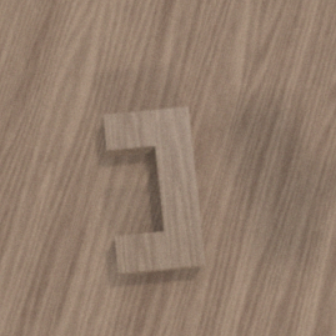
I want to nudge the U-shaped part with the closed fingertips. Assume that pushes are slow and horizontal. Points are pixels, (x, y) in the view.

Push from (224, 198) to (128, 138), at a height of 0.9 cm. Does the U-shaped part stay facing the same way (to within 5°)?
No
